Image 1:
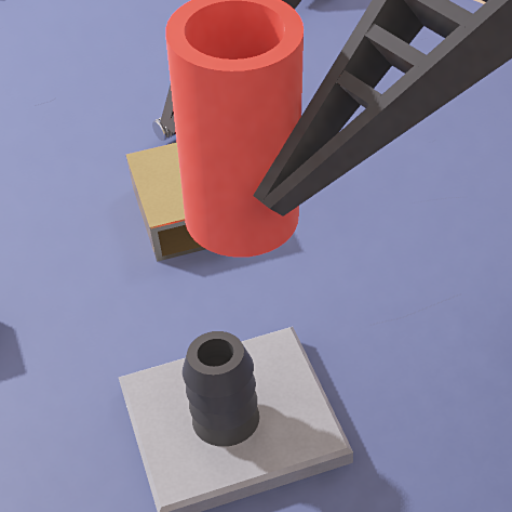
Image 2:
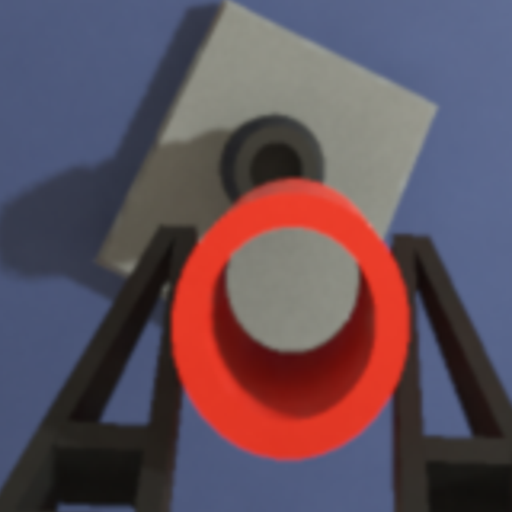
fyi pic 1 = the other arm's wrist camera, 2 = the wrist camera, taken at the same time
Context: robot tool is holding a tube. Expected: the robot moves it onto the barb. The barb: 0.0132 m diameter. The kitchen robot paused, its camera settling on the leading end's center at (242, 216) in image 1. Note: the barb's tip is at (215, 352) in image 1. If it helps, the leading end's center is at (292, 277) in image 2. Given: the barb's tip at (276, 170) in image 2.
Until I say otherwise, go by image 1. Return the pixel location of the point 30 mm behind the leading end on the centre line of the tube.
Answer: (235, 62)
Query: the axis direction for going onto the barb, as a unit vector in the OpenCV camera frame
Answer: [0.06, 0.67, 0.74]
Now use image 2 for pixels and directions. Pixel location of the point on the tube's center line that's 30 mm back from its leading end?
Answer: (291, 313)
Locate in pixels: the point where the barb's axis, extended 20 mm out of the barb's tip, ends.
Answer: (287, 174)
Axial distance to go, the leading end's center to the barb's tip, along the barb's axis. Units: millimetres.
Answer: 26 mm
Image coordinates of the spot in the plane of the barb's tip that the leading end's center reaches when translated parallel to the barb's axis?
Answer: (276, 255)
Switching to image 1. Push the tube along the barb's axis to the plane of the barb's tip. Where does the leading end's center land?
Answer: (253, 322)
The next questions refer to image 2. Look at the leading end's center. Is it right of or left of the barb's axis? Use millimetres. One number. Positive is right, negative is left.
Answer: 0
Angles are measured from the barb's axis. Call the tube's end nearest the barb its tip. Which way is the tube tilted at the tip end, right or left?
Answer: Right
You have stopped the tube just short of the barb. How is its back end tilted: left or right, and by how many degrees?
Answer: Left, 4.6°
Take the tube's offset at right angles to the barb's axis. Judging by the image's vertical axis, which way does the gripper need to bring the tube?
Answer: Up
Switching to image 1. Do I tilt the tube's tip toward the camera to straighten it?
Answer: Yes.
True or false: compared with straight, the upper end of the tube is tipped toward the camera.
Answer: True
